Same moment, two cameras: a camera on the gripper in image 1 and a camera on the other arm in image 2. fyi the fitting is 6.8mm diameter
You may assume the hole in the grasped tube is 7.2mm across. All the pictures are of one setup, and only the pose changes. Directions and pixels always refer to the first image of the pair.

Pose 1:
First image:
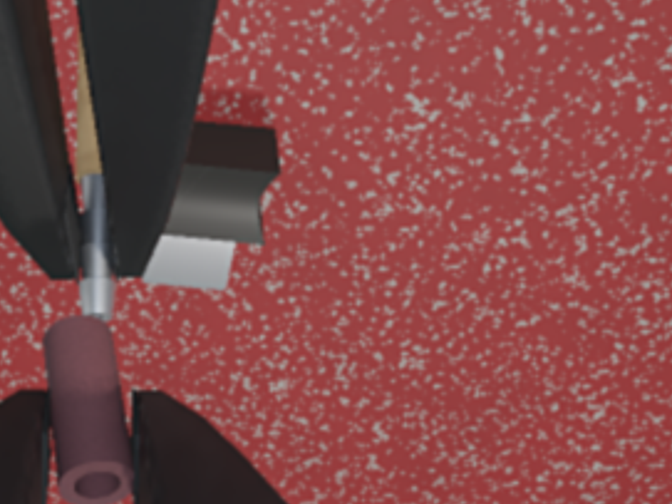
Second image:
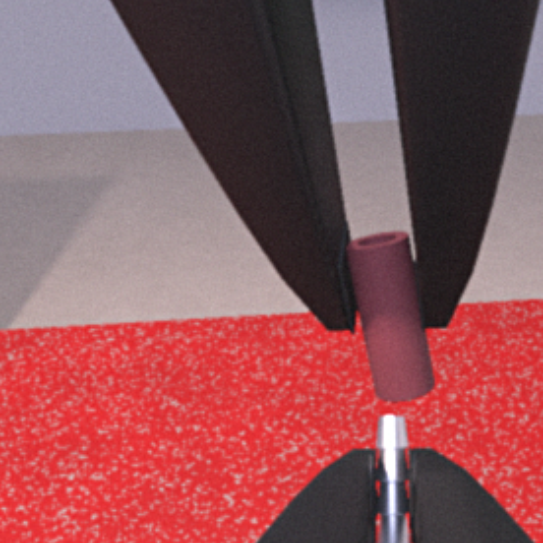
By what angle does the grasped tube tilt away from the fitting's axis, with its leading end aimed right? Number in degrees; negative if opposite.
-6.7

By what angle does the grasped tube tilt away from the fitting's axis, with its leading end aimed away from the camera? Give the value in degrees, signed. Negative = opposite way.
24.4
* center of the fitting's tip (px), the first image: (97, 318)

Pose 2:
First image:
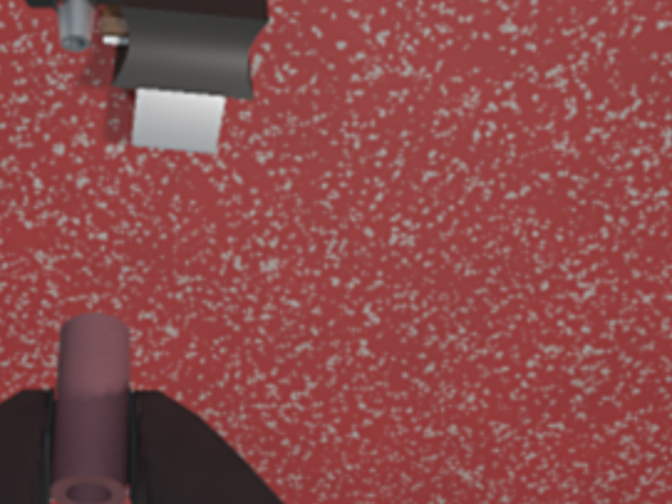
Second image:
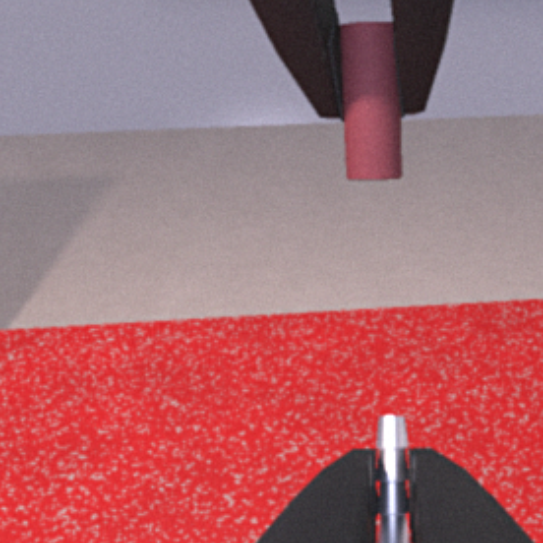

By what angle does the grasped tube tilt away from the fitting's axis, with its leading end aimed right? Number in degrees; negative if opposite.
1.6

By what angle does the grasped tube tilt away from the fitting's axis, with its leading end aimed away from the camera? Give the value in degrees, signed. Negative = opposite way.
18.4
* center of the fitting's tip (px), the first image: (75, 43)

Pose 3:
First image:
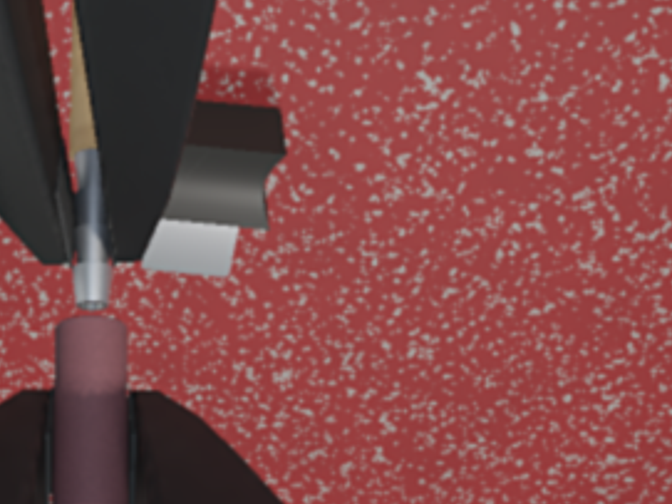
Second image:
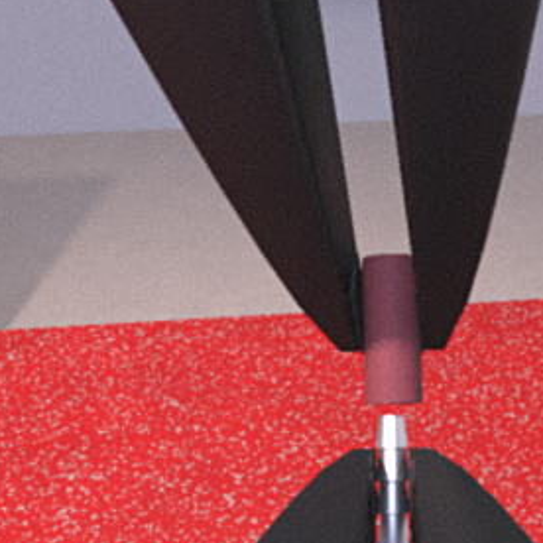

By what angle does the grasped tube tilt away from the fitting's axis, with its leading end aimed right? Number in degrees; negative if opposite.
-0.4

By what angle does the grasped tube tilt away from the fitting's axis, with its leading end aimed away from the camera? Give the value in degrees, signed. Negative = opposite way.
0.6
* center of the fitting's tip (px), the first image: (92, 305)

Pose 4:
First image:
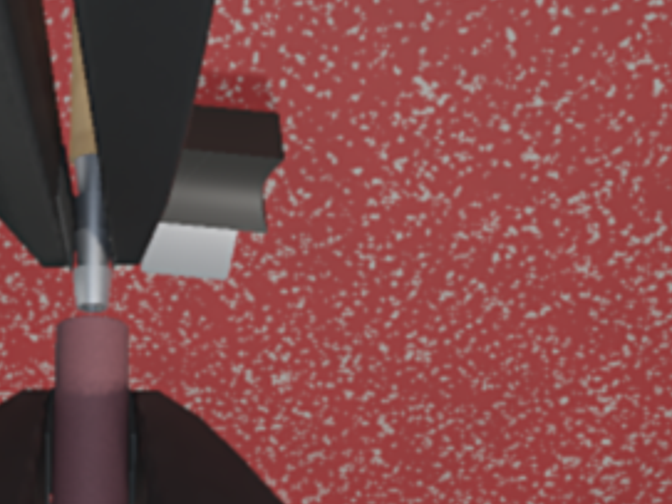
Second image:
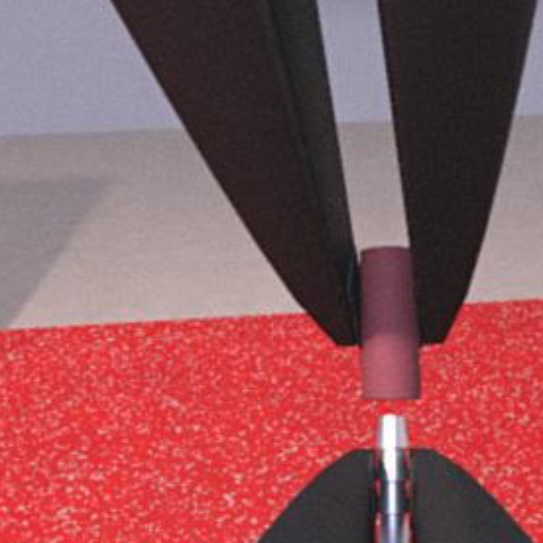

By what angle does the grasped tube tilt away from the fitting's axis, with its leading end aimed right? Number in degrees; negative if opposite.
0.0

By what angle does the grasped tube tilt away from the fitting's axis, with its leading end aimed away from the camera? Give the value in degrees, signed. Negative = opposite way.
0.0
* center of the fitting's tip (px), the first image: (92, 307)

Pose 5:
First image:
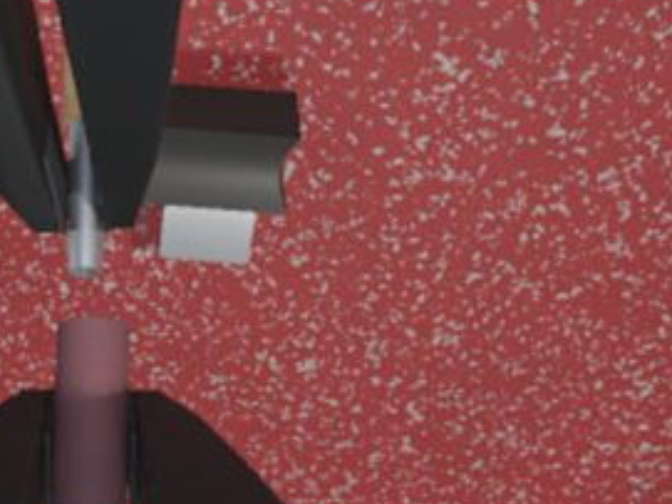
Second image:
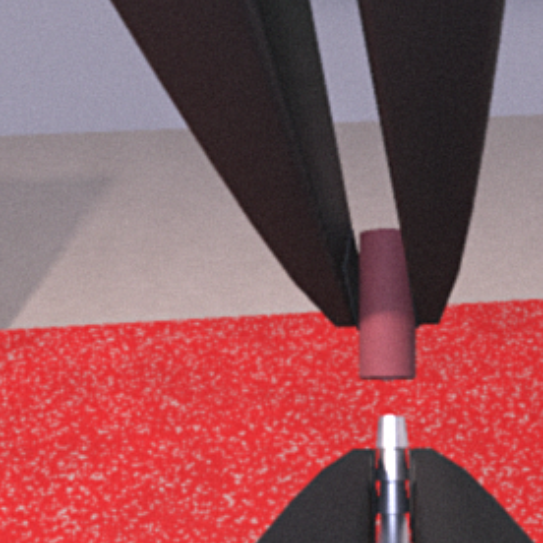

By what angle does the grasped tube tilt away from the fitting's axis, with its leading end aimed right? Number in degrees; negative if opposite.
0.6

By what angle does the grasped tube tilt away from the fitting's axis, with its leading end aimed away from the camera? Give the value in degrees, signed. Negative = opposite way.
-0.9
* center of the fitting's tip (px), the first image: (84, 272)

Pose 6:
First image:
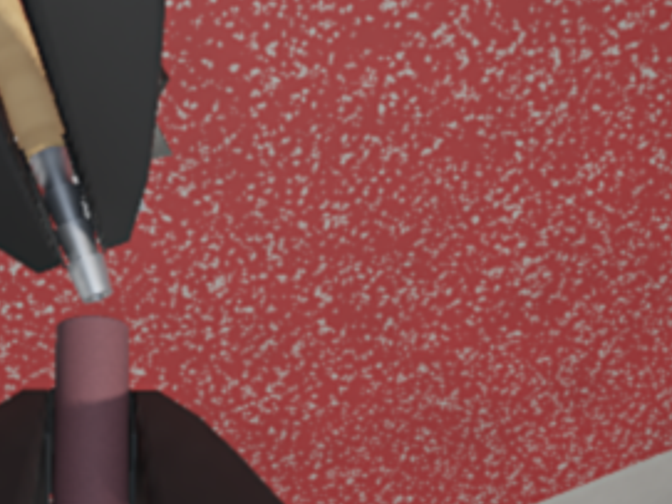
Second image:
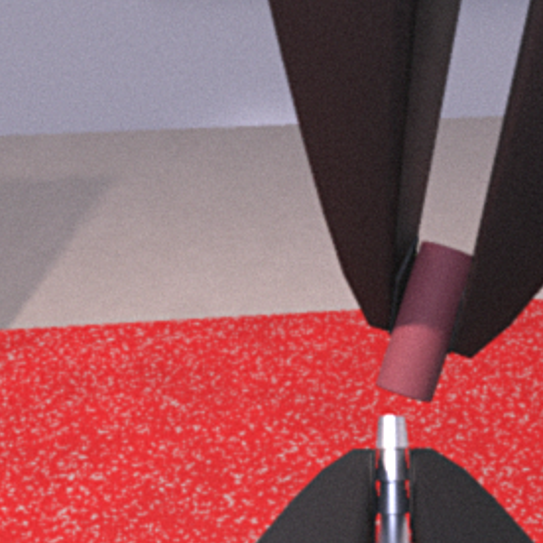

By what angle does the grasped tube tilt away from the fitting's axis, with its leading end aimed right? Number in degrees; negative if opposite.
18.7

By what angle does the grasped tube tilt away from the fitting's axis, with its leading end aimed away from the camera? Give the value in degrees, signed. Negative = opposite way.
5.6
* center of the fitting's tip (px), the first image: (97, 296)
